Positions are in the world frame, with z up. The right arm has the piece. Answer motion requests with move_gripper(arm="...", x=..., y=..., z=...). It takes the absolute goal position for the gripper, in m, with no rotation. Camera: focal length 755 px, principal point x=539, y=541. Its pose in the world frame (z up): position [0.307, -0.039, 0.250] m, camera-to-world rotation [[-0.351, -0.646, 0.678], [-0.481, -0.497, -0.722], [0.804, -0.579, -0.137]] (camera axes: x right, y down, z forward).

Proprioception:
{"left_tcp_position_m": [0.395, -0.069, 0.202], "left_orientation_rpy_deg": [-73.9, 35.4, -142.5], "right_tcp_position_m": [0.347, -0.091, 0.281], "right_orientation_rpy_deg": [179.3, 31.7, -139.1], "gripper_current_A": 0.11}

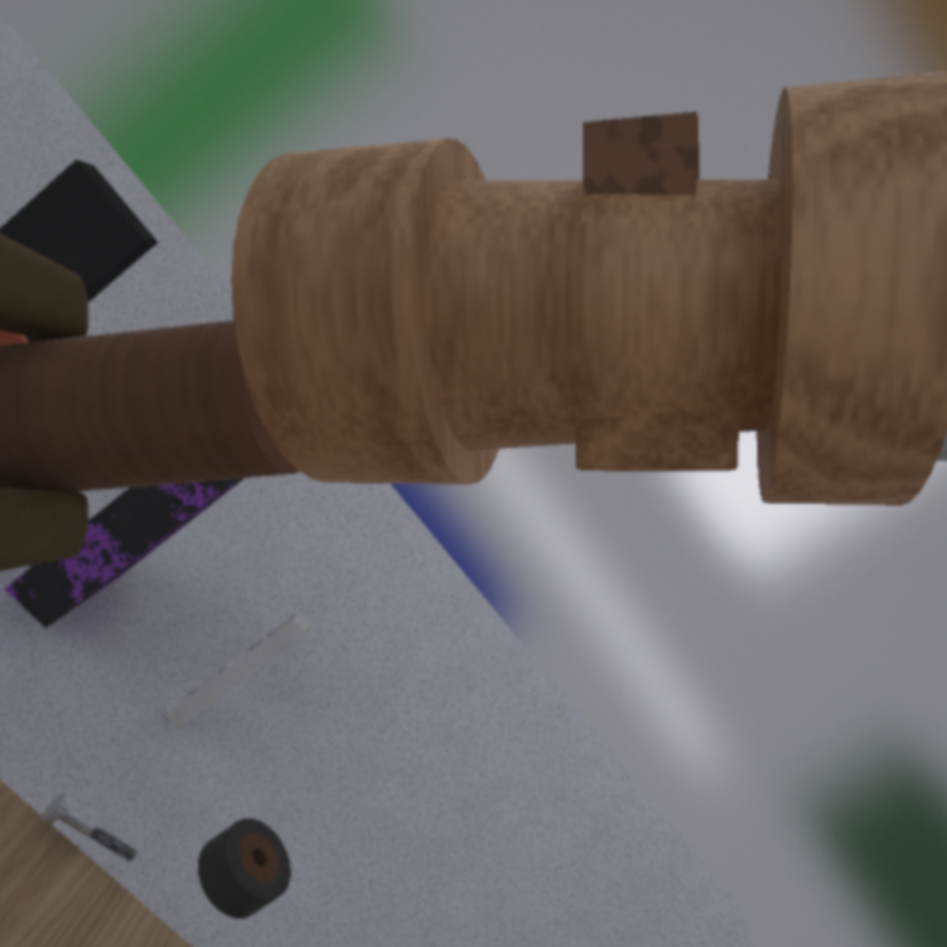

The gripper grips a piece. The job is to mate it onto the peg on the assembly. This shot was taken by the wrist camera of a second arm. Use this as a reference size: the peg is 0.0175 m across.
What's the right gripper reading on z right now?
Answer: 0.281 m

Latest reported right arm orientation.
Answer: [179.3, 31.7, -139.1]

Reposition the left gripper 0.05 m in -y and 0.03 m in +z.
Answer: move_gripper(arm="left", x=0.395, y=-0.119, z=0.232)
